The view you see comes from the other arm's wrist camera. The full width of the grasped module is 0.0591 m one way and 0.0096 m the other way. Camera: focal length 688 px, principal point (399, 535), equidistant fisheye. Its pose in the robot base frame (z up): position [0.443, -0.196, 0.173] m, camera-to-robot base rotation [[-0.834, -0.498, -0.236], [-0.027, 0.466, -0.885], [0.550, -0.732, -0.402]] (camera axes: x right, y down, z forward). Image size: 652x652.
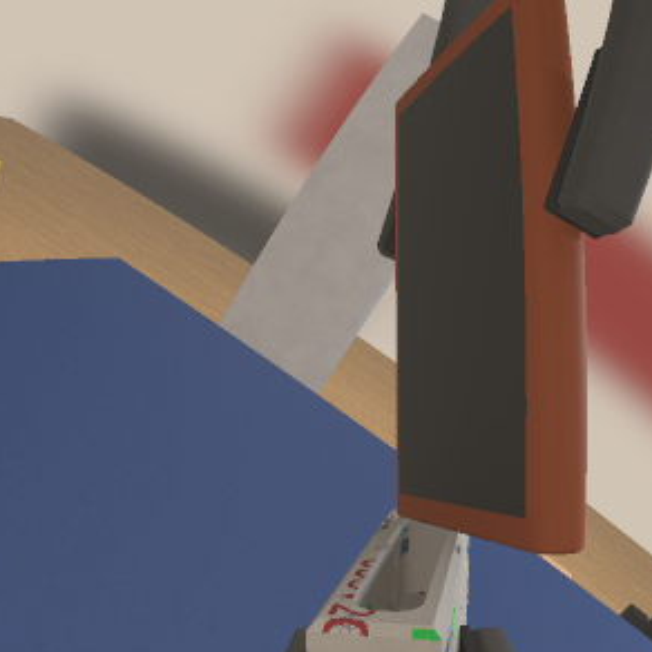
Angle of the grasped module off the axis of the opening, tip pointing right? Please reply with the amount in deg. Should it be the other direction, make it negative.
+1
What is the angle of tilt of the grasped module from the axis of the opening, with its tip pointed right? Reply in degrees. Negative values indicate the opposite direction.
+1
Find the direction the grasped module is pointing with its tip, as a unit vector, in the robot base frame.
[-0.53, 0.34, -0.78]
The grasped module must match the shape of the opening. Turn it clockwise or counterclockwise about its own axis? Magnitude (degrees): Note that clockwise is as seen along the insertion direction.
31° clockwise
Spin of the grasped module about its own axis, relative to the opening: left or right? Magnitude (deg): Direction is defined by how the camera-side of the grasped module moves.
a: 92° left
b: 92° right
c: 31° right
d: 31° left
c
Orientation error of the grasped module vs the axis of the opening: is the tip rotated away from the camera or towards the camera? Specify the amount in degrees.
7° towards
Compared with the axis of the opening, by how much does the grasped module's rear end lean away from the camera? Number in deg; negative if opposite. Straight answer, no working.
+7
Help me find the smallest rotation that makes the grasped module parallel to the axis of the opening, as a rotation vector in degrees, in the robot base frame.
[-6, -1, 4]
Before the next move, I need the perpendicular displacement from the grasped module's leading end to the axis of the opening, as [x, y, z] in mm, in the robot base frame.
[9.7, 1.2, -6.1]
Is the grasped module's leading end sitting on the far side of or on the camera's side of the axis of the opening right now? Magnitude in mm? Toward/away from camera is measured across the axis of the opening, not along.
2 mm to the far side
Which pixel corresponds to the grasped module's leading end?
(474, 530)
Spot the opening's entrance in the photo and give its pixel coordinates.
(411, 550)
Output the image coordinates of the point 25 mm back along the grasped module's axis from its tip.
(474, 393)
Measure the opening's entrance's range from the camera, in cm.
12.6 cm
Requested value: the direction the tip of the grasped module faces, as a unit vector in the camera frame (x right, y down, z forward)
[0.00, 0.99, 0.14]
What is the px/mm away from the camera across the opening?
1.6
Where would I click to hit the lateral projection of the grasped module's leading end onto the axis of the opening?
(412, 531)
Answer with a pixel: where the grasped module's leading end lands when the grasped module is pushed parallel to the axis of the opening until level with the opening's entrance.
(473, 549)
